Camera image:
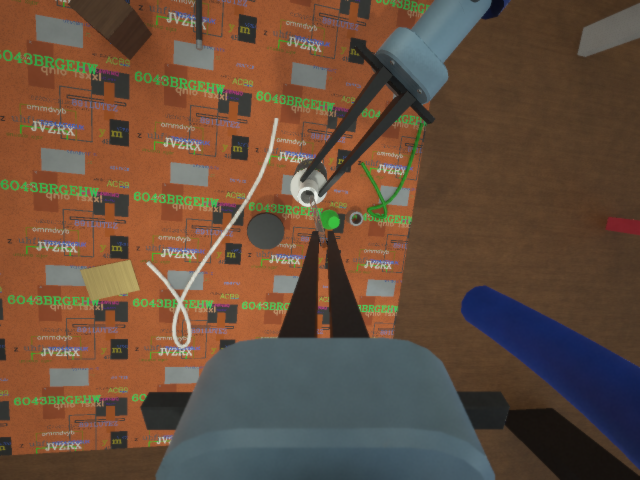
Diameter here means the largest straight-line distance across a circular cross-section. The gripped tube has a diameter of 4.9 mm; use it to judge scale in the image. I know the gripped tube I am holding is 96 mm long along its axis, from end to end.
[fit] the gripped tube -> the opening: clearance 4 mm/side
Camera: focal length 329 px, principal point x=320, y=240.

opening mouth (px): x=307, y=196
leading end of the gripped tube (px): x=311, y=198
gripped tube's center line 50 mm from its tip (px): x=316, y=218
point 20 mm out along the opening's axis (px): x=306, y=203
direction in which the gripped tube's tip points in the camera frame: [-0.10, -0.40, 0.91]
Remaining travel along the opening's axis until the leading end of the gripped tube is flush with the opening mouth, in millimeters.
Can't tell exactly at this size: roughly 7 to 38 mm. A closer look would settle it.
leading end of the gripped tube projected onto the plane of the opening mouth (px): x=312, y=194
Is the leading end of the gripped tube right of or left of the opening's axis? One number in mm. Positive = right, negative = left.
+3.6
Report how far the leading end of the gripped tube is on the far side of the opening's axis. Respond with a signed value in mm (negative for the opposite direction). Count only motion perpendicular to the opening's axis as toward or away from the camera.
-3.2
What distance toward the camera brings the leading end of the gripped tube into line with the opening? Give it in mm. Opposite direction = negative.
-3.2
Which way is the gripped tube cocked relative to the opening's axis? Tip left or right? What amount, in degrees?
left, 6°
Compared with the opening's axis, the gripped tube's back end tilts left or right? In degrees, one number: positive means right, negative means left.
+6
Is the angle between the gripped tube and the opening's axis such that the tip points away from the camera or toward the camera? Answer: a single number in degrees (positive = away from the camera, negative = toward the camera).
0
